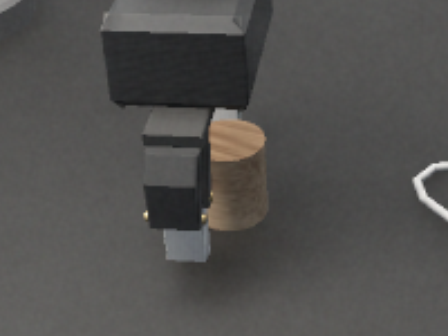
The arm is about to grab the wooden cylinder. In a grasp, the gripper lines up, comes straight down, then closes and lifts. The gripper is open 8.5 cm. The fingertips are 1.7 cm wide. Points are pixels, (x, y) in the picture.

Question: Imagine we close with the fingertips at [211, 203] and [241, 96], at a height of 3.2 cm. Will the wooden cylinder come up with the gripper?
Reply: Yes
